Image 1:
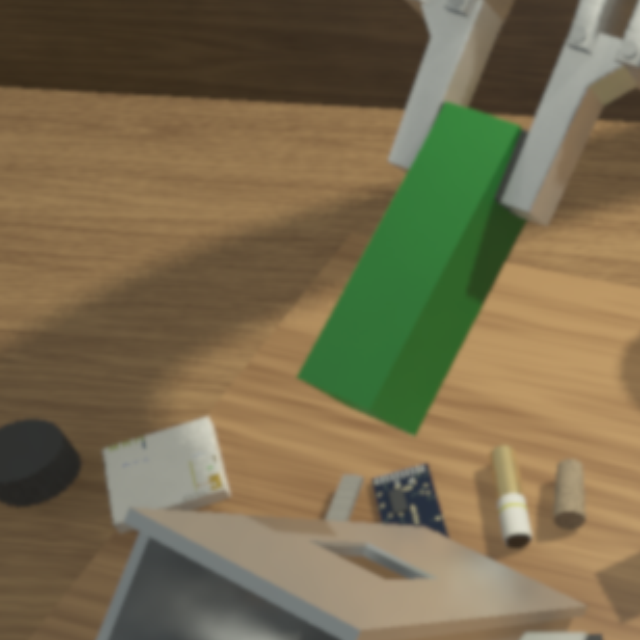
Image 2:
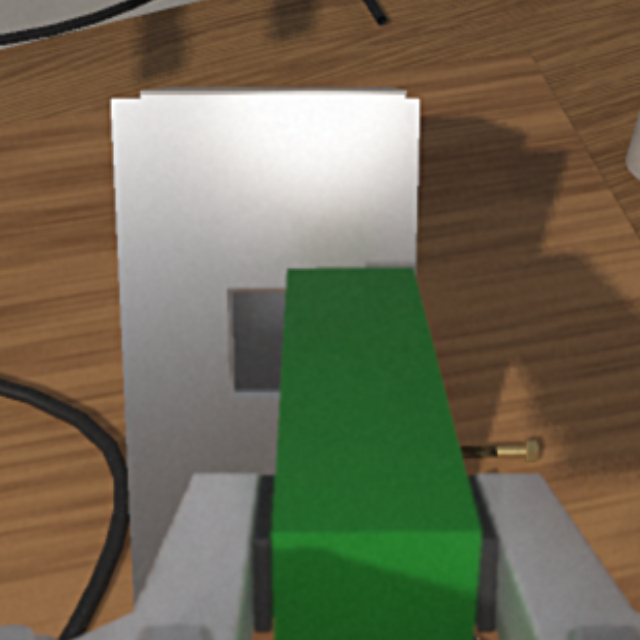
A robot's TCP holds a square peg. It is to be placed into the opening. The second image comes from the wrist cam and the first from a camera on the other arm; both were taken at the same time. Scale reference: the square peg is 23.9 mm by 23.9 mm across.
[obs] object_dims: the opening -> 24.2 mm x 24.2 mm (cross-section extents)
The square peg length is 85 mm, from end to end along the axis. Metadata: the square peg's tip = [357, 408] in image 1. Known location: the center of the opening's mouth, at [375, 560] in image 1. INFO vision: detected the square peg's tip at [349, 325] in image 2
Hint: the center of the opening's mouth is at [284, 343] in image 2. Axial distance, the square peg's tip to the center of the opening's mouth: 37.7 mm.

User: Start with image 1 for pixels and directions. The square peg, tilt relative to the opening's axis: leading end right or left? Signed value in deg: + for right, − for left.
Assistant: -5.2
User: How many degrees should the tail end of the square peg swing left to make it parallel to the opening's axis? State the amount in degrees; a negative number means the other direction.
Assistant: 5.2
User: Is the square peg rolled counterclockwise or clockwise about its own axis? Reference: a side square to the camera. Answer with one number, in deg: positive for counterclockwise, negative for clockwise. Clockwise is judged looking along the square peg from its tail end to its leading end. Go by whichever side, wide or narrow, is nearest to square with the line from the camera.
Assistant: -35.8
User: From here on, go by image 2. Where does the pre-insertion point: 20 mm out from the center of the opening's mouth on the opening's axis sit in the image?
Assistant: [281, 368]
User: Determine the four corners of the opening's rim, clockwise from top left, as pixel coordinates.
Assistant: [231, 292], [337, 292], [336, 393], [233, 393]
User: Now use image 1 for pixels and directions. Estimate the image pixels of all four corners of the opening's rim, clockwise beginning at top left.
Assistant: [313, 541], [367, 543], [434, 577], [384, 578]
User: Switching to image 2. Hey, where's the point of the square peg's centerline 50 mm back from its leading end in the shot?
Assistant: [361, 462]
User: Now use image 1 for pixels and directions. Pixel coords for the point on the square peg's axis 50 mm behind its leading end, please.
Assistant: [443, 245]
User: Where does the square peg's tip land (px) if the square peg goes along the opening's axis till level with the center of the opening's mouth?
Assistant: [304, 539]
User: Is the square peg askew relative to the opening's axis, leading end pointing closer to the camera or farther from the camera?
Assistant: closer
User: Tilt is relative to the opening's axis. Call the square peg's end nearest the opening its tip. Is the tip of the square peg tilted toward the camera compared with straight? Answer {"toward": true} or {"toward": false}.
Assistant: {"toward": true}
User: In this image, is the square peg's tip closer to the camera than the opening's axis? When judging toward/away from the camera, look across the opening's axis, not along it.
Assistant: yes
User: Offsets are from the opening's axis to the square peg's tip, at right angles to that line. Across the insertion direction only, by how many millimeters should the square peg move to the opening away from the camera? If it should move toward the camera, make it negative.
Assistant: +4 mm
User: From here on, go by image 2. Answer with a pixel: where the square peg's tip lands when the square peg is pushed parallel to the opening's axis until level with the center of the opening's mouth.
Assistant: [344, 285]
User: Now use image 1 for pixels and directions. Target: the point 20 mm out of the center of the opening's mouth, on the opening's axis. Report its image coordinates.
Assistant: [402, 493]
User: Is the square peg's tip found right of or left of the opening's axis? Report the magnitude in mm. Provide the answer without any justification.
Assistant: left, 19 mm
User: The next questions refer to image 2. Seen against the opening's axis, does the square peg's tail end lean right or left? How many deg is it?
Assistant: right, 0.4°
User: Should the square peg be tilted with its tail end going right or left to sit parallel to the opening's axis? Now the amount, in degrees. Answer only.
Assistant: left, 0.4°
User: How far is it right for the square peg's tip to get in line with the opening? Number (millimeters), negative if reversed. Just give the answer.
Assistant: -14
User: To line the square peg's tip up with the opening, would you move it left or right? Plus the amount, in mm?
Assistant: left, 14 mm
